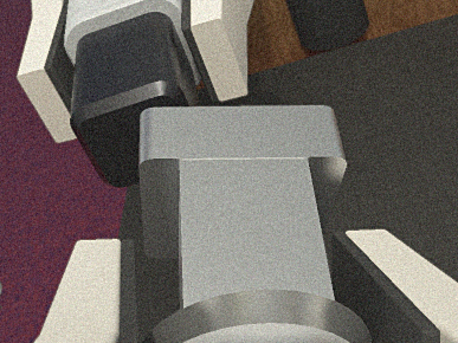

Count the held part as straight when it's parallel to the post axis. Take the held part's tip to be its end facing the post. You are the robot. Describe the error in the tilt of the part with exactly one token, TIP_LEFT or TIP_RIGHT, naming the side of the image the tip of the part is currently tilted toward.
TIP_RIGHT
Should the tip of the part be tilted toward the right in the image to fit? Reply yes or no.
no
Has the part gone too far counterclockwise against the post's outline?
No
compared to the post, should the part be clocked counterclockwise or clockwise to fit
counterclockwise
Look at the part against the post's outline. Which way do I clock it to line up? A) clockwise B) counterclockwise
B
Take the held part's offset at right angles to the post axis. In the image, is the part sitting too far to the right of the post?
Yes
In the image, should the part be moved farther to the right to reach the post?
No
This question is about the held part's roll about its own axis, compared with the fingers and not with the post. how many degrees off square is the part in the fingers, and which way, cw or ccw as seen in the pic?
2° ccw
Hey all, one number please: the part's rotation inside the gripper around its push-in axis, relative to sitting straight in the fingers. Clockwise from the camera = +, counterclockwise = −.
-2°
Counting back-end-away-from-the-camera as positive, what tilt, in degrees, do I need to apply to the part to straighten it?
-12 degrees
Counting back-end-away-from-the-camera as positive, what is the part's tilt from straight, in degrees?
12 degrees
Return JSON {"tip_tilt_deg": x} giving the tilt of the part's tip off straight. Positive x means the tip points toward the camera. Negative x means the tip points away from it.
{"tip_tilt_deg": 12}
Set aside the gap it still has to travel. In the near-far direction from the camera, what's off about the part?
It's too near the camera.
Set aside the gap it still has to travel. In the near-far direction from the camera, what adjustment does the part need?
Move it farther from the camera.
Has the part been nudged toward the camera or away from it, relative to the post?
Toward it
